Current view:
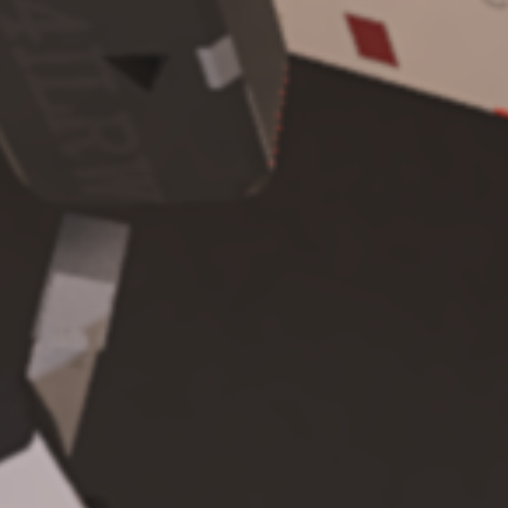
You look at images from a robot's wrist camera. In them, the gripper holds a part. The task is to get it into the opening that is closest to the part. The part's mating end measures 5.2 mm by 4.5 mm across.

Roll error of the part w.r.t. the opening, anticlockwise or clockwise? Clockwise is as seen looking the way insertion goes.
Clockwise

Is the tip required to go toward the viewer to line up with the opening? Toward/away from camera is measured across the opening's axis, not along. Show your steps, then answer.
Tip at [94, 228], opening at [140, 67]
Gap along the axis ≈ 14.6 mm
Pushed straight in, it lands at [128, 88]
Its miss has a component of 22.5 px away from the viewer
Scale that way ≈ 6.98 px/mm
Offset = 22.5 / 6.98 = 3.2 mm
Answer: Yes

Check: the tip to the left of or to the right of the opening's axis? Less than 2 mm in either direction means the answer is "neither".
neither

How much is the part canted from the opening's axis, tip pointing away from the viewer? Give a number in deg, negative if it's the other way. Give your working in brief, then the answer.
Tip at [94, 228]
10 mm back along its center line: [68, 338]
If it were straight, that would be at [68, 338]
The difference has a component of 0.0 px away from the viewer
At about 6.36 px/mm, that's 0.0 / 6.36 = 0.0 mm
Its tail end leans asin(0.0 / 10) = 0° that way
Answer: 0

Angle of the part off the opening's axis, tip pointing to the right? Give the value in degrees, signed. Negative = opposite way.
0
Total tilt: 0 degrees
